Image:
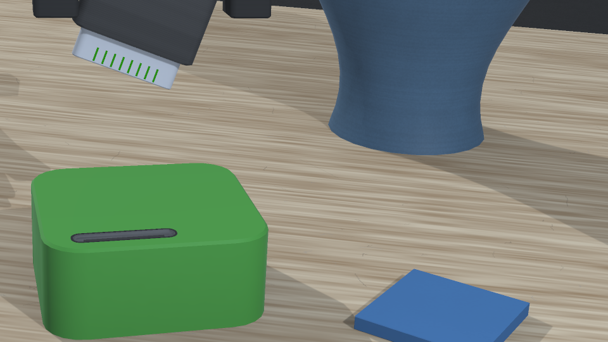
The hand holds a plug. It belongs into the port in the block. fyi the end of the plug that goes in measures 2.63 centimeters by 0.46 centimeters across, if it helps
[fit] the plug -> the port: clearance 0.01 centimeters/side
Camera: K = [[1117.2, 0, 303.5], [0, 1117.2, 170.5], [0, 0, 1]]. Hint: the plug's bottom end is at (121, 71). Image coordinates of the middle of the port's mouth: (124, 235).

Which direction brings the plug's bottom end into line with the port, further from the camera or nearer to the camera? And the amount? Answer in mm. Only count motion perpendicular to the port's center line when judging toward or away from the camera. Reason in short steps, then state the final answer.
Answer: Leading end at (121, 71), port at (124, 235)
Gap along the axis ≈ 42.9 mm
Pushed straight in, it lands at (120, 228)
Its miss has a component of 6.8 px further from the camera
Scale that way ≈ 1.53 px/mm
Offset = 6.8 / 1.53 = 4.4 mm
Final answer: 4.4 mm nearer
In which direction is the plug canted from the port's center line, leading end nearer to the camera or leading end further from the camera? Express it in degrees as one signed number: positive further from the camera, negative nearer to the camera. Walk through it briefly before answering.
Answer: If it were straight, the plug would be seen about 74° from end-on
It's seen about 83° from end-on
Its upper end leans 83 - 74 = 9° further from the camera, so its leading end points nearer to the camera
Final answer: -9
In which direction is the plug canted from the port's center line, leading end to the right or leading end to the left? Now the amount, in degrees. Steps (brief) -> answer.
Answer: Leading end at (121, 71)
10 mm back along its center line: (135, 34)
If it were straight, that would be at (121, 32)
The difference has a component of 13.9 px to the right
At about 4.07 px/mm, that's 13.9 / 4.07 = 3.4 mm
Its upper end leans asin(3.4 / 10) = 20° that way, so its leading end points to the left
Final answer: 20 degrees left
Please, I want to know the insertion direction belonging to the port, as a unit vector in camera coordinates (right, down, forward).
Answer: [-0.06, 0.94, 0.35]
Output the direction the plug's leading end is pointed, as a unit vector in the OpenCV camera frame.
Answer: [-0.38, 0.91, 0.15]
